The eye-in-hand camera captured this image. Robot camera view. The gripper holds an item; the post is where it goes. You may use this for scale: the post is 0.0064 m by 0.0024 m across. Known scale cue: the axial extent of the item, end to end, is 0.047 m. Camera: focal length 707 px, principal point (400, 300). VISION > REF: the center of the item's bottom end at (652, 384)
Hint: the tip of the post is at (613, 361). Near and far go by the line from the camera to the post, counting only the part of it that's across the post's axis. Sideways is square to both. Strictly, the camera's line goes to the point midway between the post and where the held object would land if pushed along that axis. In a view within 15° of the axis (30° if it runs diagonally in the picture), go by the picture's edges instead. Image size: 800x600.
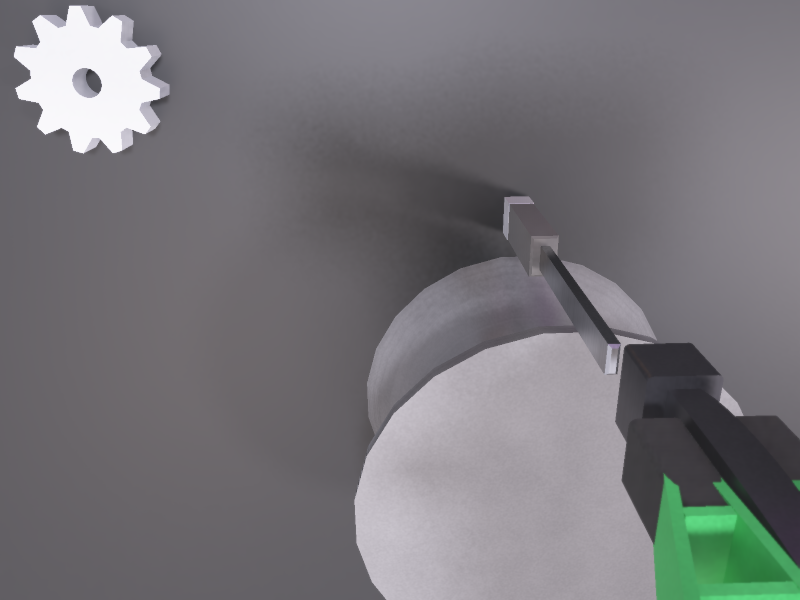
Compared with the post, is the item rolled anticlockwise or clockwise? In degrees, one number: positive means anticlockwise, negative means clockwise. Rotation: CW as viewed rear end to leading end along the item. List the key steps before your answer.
Across its leading end, its midline runs from (618, 384) to (687, 383)
Matched to the post, that would run from (618, 384) to (687, 383)
So it's rolled about 0°
Final answer: 0
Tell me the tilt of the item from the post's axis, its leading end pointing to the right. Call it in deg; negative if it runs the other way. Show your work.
Leading end at (652, 384)
10 mm back along its center line: (675, 415)
If it were straight, that would be at (676, 415)
The difference has a component of 0.5 px to the left
At about 6.62 px/mm, that's 0.5 / 6.62 = 0.1 mm
Its rear end leans asin(0.1 / 10) = 1° that way, so its leading end points to the right
Final answer: +1
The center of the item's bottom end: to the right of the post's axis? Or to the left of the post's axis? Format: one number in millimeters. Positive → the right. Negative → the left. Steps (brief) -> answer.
Leading end at (652, 384), post at (613, 361)
Gap along the axis ≈ 11.6 mm
Pushed straight on, it lands at (630, 352)
Its miss has a component of 18.1 px to the right
Scale that way ≈ 5.57 px/mm
Offset = 18.1 / 5.57 = 3.2 mm
Final answer: +3.2
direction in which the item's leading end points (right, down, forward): [-0.02, -0.39, 0.92]
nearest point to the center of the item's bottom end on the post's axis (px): (635, 392)
